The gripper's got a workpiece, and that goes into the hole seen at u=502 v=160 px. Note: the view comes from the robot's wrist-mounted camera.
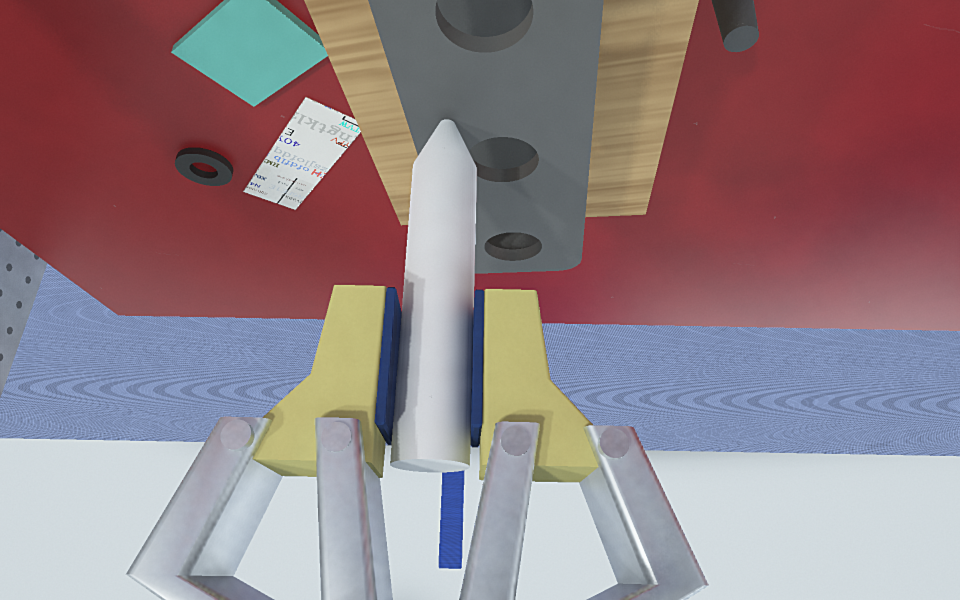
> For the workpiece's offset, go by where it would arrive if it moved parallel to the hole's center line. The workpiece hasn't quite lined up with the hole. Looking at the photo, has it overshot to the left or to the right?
It has overshot to the left.
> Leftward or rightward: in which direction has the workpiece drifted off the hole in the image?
Leftward
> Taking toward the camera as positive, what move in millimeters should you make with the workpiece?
-14 mm
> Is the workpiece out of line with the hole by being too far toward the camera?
Yes
